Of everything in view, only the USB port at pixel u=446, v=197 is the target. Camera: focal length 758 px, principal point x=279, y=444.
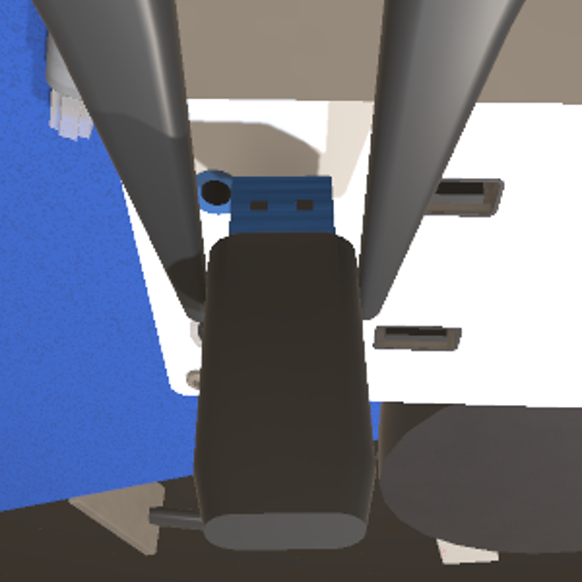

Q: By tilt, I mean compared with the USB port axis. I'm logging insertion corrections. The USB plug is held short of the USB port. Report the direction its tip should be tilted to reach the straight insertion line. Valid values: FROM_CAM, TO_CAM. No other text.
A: TO_CAM

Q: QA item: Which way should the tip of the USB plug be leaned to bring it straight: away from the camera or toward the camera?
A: The tip should be leaned 3° toward the camera.

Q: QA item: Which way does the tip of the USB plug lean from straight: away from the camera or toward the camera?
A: The tip leans 3° away from the camera.

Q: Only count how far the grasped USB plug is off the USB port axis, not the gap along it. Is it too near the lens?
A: Yes

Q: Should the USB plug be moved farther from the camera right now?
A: Yes

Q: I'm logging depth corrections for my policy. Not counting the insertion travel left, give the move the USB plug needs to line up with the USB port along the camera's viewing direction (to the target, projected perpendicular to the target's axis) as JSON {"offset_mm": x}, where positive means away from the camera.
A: {"offset_mm": 4.5}

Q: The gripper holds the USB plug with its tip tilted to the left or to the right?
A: The tip is tilted to the left.

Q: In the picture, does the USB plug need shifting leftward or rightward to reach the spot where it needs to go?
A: It needs shifting rightward.
